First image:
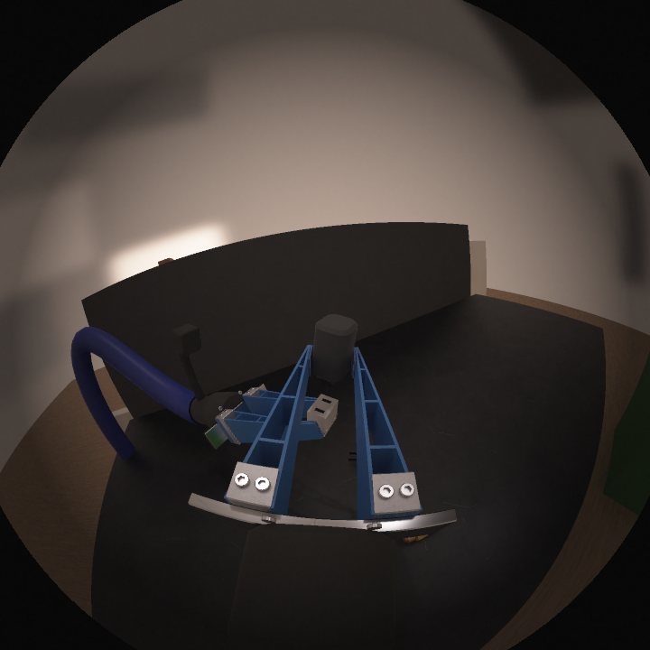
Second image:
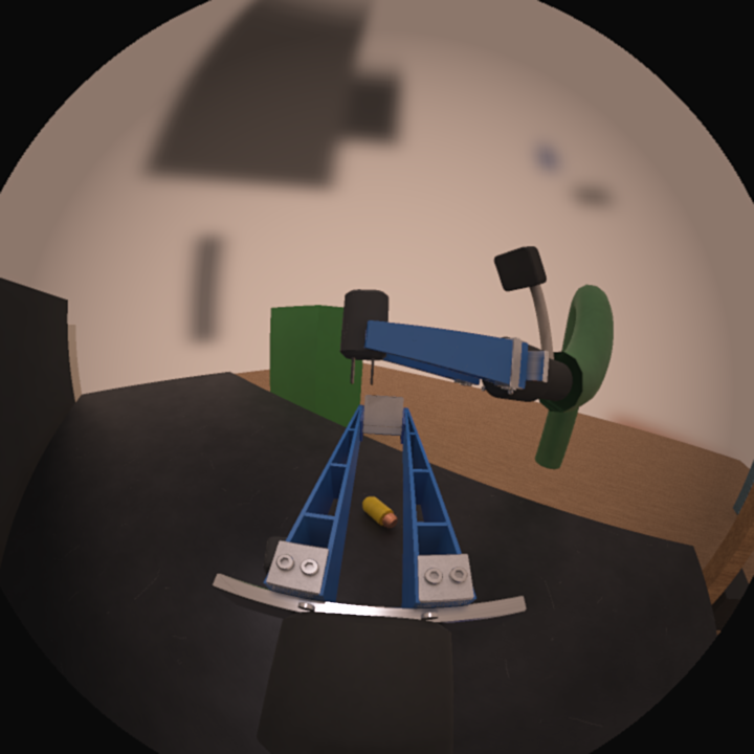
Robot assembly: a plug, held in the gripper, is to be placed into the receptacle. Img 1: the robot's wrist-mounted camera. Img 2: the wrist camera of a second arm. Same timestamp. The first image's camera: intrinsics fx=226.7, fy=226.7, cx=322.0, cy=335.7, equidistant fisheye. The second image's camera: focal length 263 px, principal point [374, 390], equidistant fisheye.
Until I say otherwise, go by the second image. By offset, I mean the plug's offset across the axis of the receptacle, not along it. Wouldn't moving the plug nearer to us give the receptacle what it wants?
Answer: No
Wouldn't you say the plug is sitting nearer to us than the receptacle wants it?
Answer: Yes
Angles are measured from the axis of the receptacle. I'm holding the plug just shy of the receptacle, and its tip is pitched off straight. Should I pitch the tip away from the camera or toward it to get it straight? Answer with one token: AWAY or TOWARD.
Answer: AWAY
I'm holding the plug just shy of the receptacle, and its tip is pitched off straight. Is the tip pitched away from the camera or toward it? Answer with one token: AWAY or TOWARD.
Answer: TOWARD
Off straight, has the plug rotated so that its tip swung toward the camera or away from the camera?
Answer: Toward the camera
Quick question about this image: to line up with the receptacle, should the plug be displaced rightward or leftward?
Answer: It should be displaced rightward.
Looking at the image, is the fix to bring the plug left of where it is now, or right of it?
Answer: The fix is to bring it right.
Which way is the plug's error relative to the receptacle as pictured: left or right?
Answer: Left
